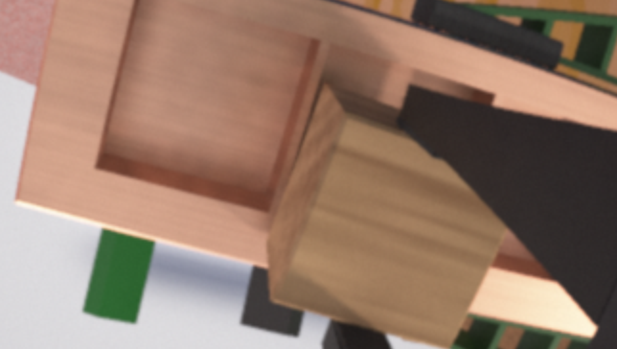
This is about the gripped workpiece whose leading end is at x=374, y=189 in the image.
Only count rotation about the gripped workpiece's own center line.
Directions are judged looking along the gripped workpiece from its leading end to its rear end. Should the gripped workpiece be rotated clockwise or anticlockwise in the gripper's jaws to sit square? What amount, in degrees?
clockwise, 4.0°
